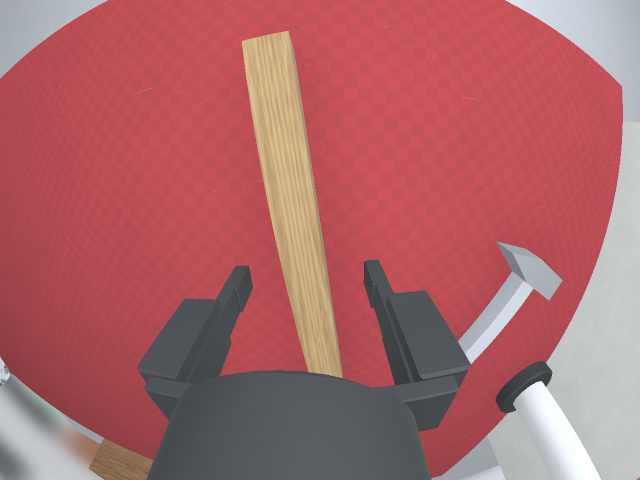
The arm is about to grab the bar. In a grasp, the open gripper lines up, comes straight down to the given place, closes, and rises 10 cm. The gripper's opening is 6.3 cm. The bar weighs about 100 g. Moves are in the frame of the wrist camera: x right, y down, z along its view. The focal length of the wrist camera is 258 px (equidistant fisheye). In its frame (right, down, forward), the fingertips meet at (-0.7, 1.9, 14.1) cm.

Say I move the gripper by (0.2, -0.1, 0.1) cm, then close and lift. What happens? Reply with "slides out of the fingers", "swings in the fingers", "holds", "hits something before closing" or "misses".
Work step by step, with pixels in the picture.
Open fingertips: (254, 273) and (366, 269)
Their height above the table: 2.4 cm
Way in: clear.
The fingers overlap it by 0.7 cm from their tips.
Width at the pads: 2.3 cm
Once gripped, the pads press on it about 5° from head-on.
Weight: about 100 g
Center of mass: (306, 263), 0.1 cm horizontally from the middle of where it's gripped
The pads can hold that.
Answer: holds

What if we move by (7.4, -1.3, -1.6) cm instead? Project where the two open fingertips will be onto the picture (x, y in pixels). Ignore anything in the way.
(390, 255) and (492, 248)

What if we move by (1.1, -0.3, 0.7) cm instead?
(272, 270) and (380, 265)

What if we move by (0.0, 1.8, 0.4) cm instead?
(254, 304) and (361, 301)

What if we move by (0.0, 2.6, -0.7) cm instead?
(249, 323) and (364, 320)

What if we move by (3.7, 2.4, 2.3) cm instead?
(317, 308) and (411, 302)

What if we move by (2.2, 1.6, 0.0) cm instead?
(289, 305) and (400, 299)
